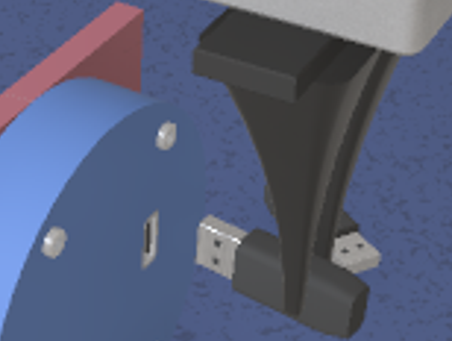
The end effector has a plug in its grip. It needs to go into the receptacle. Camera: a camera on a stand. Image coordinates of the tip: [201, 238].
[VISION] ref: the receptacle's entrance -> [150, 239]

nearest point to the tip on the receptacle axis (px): [200, 258]

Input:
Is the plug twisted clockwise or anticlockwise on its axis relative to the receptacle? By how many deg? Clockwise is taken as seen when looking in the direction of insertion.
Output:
Unclear from this view: somewhere between 19° clockwise and 8° anticlockwise. A closer look or another angle would help.

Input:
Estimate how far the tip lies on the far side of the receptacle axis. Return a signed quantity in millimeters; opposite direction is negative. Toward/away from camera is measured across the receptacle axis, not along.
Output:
-4

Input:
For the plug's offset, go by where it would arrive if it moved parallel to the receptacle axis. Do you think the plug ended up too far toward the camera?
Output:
Yes

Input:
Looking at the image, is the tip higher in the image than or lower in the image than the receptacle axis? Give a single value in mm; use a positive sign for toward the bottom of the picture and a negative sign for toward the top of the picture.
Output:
-5

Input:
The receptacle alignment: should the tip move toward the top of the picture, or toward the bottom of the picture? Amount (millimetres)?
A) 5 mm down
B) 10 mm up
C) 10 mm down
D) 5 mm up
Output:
A
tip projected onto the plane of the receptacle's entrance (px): [151, 219]
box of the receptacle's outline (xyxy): [144, 213, 156, 265]
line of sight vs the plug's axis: 67°

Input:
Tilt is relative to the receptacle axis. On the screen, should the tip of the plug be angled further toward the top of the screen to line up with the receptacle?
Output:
No

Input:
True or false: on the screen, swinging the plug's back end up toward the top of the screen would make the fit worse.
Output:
False
